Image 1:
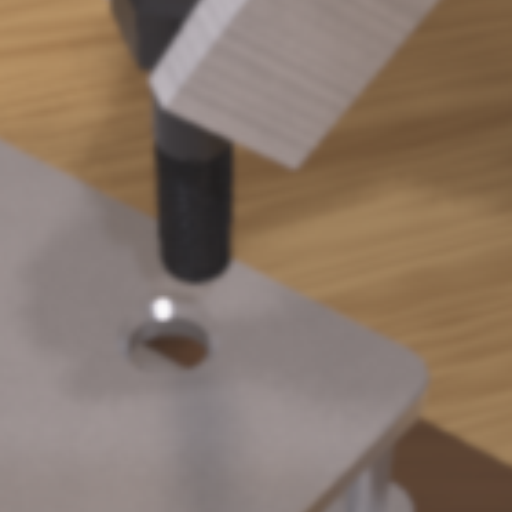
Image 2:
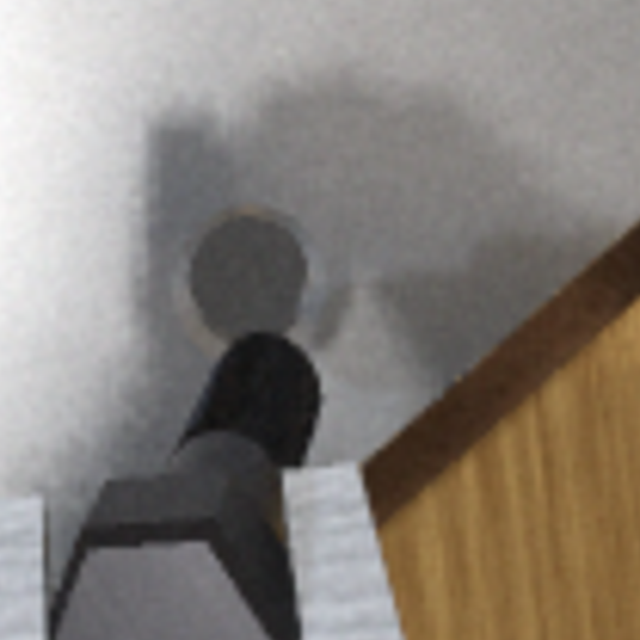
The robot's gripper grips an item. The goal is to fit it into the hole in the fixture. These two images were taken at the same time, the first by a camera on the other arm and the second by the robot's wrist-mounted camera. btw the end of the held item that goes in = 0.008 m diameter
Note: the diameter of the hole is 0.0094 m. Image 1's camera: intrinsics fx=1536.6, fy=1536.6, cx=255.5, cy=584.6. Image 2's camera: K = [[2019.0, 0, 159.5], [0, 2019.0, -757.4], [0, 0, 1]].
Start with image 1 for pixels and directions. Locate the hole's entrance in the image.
(168, 336)
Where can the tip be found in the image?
(195, 256)
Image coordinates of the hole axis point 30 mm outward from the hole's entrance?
(154, 105)
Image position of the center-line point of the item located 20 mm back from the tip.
(193, 125)
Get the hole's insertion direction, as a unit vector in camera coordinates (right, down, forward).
[0.00, 0.62, 0.79]
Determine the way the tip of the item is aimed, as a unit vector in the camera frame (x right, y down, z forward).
[-0.02, 0.44, 0.90]
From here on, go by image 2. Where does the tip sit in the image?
(267, 390)
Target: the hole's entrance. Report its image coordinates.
(250, 286)
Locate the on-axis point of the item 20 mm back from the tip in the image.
(222, 504)
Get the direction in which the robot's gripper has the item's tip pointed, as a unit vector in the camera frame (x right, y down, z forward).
[0.19, 0.20, 0.96]
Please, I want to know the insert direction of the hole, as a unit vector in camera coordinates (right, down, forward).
[-0.02, 0.17, 0.99]
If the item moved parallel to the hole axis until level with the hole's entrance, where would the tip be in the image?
(257, 337)
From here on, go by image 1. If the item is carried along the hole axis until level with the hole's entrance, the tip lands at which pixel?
(198, 328)
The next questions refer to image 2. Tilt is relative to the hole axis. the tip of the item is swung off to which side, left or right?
right
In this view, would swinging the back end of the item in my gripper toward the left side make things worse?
Yes
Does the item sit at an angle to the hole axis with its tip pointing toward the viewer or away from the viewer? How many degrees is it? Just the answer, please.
Away, 4°
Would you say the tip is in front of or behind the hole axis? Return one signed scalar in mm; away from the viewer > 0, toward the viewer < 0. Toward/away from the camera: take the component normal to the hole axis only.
4
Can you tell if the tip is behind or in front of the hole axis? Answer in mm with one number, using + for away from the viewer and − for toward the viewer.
4
